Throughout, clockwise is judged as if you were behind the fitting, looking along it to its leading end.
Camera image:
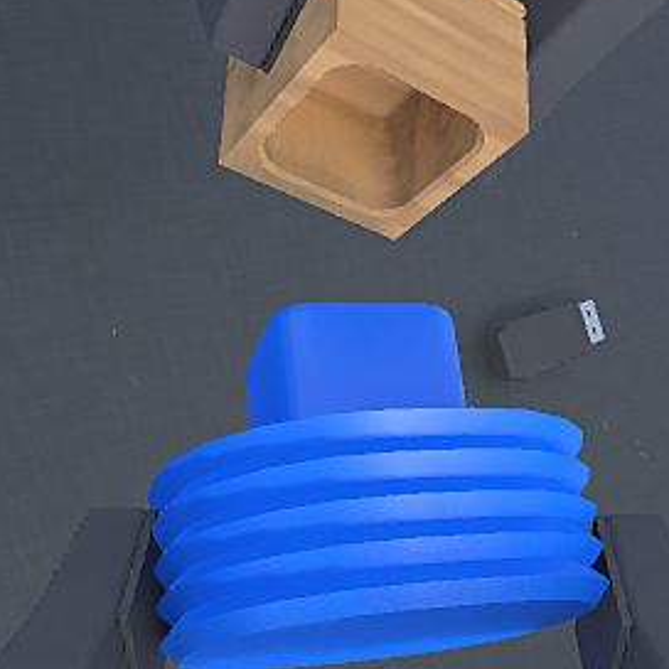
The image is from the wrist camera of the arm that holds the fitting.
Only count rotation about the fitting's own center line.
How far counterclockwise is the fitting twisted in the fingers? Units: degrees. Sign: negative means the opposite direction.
-17
